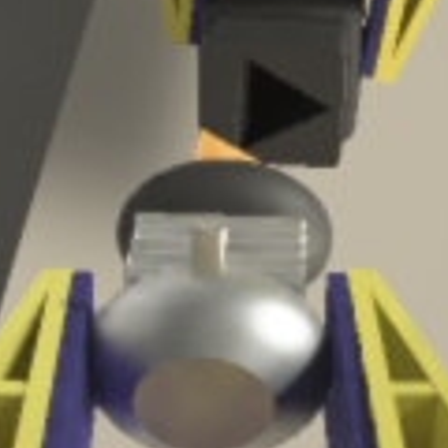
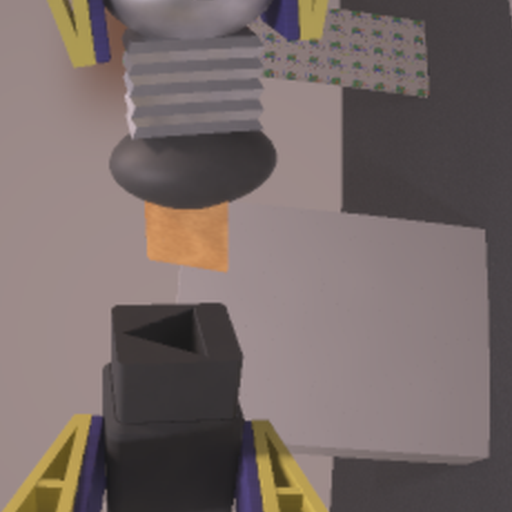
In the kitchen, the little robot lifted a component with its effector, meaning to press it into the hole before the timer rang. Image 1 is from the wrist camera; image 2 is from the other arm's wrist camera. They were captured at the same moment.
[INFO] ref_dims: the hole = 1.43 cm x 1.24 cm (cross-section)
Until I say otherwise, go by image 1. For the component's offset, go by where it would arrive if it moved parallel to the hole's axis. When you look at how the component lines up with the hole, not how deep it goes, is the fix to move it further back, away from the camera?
No

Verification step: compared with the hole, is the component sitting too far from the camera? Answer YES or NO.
YES

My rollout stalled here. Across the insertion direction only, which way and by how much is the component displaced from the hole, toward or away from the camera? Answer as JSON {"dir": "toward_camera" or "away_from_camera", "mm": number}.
{"dir": "away_from_camera", "mm": 6.8}

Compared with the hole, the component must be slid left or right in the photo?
Right

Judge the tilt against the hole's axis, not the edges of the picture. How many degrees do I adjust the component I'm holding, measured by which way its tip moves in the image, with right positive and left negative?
5°

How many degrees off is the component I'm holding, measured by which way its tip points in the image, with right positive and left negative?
-5°

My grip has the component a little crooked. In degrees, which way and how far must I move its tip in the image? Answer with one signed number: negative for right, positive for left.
-5°
